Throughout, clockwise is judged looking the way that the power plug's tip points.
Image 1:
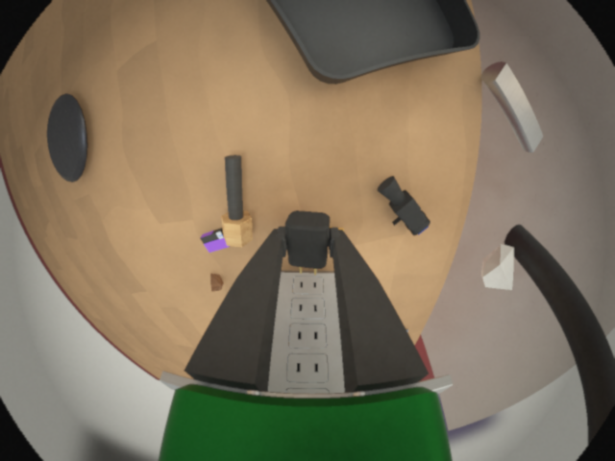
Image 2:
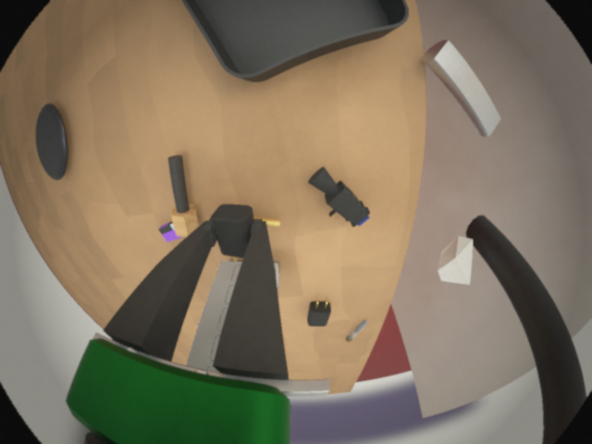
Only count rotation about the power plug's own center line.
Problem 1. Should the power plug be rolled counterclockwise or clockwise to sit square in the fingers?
Counterclockwise

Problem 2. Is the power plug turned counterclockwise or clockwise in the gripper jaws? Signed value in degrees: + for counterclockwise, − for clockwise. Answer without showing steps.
-9

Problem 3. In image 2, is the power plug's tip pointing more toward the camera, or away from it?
Away
